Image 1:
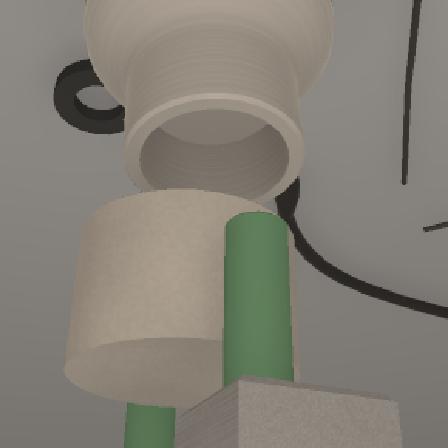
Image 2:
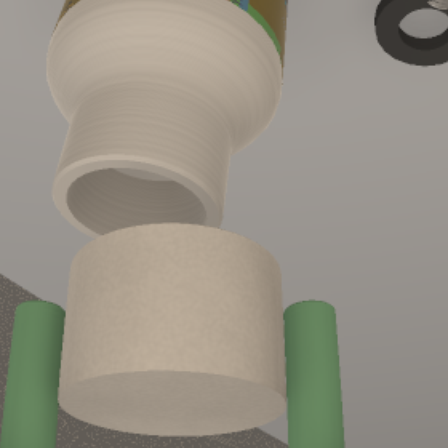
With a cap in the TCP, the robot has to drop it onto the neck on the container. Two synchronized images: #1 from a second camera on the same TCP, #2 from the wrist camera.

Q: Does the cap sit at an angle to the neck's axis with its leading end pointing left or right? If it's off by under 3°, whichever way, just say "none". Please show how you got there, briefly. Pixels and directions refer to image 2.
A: Leading end at (175, 277)
20 mm back along its center line: (172, 384)
If it were straight, that would be at (159, 383)
The difference has a component of 13.1 px right
At about 6.03 px/mm, that's 13.1 / 6.03 = 2.2 mm
Its back end leans asin(2.2 / 20) = 6° that way, so its leading end points left
=> left
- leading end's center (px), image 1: (188, 244)
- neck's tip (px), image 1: (214, 162)
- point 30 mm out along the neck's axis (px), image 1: (220, 312)
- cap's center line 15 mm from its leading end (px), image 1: (185, 324)
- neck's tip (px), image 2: (135, 210)
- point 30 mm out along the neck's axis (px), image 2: (106, 362)
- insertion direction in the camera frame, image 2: [0.11, -0.88, 0.46]
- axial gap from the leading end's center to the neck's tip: 12.1 mm
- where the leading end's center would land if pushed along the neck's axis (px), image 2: (184, 219)
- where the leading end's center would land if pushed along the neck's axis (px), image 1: (187, 190)

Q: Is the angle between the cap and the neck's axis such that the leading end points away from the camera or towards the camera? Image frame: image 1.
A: towards

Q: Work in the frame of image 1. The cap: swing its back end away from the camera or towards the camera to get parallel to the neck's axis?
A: towards
